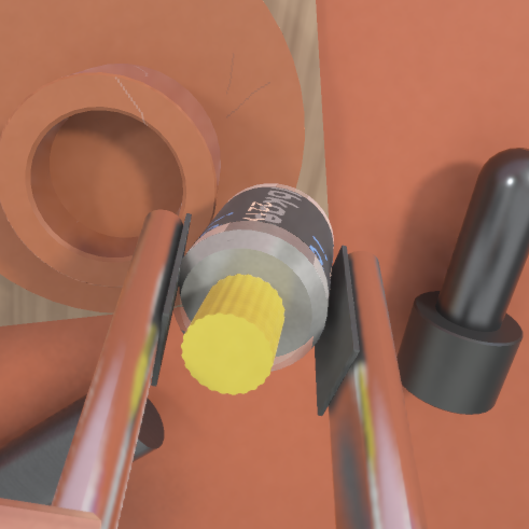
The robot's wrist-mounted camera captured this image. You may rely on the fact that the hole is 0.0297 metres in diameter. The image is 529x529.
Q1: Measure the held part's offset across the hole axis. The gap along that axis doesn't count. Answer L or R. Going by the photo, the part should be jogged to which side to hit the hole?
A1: L

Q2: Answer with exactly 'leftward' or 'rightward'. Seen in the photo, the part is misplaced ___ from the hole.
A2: rightward

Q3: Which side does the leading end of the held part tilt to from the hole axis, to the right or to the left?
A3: right

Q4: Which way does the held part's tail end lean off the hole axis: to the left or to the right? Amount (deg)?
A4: 11.2° left
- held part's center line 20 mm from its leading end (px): (256, 280)
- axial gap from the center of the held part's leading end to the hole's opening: 3.4 mm
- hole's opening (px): (106, 189)
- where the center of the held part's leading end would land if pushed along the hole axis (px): (272, 233)
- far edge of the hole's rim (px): (93, 256)
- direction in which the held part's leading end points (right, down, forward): [0.19, -0.37, 0.91]
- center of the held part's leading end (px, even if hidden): (273, 239)
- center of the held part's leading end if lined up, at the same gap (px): (102, 194)
